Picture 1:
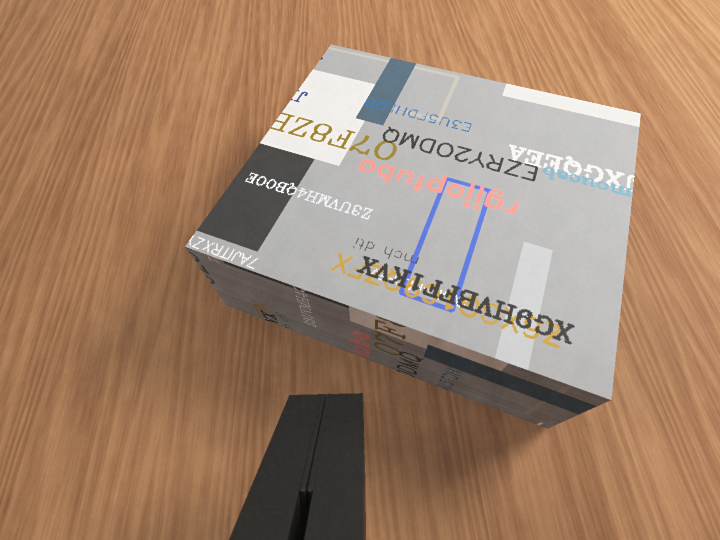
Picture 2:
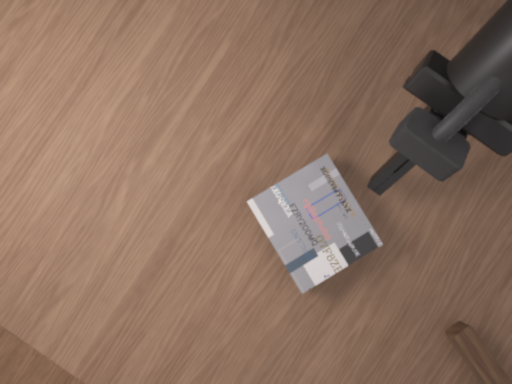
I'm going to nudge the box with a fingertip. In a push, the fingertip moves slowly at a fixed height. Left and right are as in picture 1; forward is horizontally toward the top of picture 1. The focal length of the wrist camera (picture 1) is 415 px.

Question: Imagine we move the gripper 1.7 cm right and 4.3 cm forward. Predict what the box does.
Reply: It slides along with almost no turn.

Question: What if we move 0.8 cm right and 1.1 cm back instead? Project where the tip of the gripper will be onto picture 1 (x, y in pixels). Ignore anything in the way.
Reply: (361, 483)

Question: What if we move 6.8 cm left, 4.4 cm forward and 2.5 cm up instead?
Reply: (56, 234)
